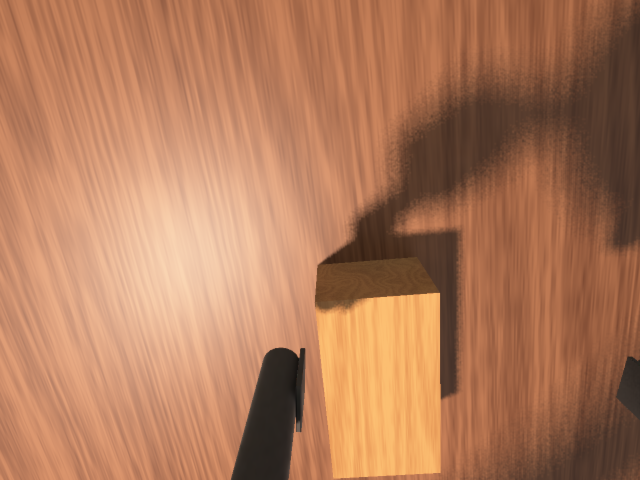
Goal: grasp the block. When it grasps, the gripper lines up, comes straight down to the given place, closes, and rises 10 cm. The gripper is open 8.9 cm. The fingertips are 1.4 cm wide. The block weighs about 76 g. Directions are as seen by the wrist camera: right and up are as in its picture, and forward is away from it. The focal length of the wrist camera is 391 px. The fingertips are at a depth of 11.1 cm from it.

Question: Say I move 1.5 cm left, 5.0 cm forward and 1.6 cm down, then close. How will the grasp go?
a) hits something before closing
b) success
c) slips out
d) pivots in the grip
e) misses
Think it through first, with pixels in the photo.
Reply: Open fingertips: [273, 368] and [491, 374]
Their height above the table: 2.3 cm
Way in: clear.
The fingers overlap it by 1.4 cm from their tips.
Width at the pads: 4.4 cm
Once gripped, the pads press on it about 5° from head-on.
Weight: about 76 g
Center of mass: [376, 364], 0.1 cm horizontally from the middle of where it's gripped
The pads can hold that.
Answer: b
